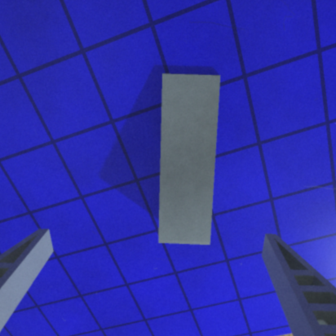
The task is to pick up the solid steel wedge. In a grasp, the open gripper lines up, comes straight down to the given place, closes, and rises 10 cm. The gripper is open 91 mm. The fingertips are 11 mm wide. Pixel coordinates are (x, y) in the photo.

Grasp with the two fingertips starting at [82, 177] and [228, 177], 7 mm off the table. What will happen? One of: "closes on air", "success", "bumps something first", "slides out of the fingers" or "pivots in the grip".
success
